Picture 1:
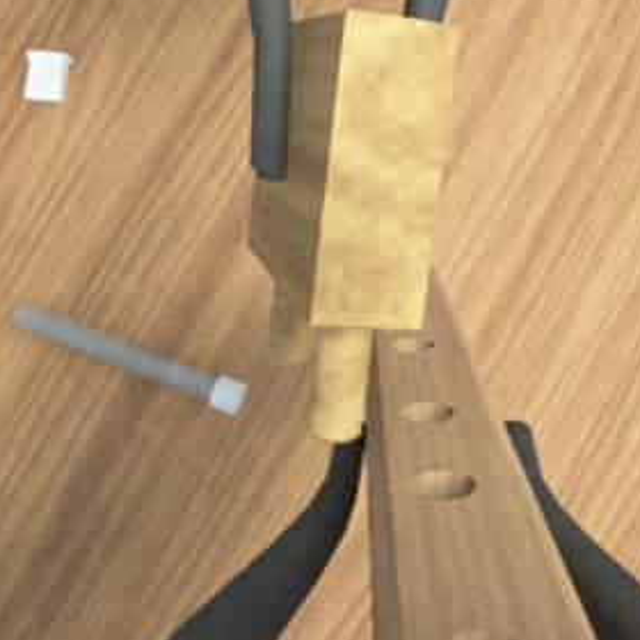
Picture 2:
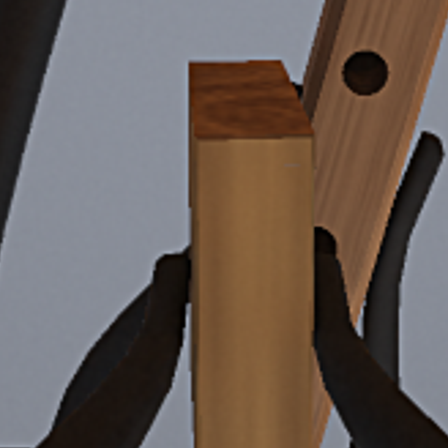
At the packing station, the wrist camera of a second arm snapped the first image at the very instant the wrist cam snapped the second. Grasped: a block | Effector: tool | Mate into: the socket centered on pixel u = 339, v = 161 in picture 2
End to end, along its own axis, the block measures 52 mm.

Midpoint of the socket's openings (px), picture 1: [419, 375]
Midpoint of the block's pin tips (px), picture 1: [307, 393]
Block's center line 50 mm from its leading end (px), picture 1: [348, 40]
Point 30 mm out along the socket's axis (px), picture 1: [417, 179]
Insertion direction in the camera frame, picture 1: [0.00, 0.99, 0.13]
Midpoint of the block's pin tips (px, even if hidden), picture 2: [228, 180]
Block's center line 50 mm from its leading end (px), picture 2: [253, 326]
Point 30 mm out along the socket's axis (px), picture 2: [345, 232]
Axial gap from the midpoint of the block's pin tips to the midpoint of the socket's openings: 1 mm
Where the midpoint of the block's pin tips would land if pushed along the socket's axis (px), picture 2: [229, 178]
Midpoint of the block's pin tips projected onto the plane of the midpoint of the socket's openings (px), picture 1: [307, 397]
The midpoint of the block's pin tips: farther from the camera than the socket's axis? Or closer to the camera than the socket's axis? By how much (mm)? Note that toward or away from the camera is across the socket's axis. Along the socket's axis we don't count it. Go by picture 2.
Farther, 5 mm
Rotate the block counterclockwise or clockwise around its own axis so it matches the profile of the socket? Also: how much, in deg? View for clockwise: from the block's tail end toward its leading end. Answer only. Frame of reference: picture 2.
Clockwise, 15 degrees
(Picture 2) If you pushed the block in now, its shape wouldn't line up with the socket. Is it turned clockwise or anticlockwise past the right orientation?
It's turned anticlockwise past it.
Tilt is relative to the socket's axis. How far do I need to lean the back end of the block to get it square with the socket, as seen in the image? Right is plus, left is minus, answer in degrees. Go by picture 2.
-8°
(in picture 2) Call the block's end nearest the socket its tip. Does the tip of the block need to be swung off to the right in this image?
Yes.
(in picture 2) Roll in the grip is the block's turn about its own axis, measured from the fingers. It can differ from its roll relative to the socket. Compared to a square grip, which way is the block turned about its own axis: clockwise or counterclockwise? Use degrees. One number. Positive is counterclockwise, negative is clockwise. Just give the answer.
0
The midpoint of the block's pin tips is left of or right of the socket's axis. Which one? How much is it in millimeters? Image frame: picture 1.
Left, 16 mm
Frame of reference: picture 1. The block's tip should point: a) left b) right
b
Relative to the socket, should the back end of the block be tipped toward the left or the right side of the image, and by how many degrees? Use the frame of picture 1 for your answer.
Toward the left side, 8 degrees
